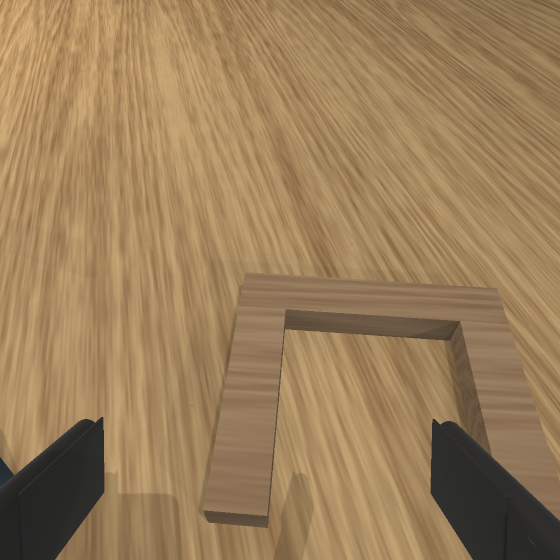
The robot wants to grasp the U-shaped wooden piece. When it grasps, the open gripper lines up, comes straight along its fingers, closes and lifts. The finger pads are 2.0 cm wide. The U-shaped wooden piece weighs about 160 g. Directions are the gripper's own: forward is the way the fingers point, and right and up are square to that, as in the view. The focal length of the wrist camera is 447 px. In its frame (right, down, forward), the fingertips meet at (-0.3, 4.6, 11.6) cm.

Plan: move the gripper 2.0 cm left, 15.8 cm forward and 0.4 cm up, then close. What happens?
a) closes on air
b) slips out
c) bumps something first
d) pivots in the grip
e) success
e
